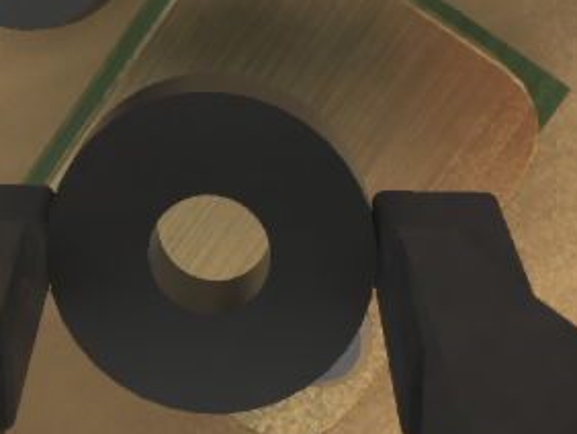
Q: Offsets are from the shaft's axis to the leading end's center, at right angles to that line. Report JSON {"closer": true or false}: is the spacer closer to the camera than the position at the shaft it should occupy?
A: {"closer": true}
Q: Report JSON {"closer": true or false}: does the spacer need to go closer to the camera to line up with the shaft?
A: {"closer": false}
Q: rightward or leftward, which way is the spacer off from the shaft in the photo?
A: leftward
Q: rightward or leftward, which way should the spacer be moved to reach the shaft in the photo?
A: rightward
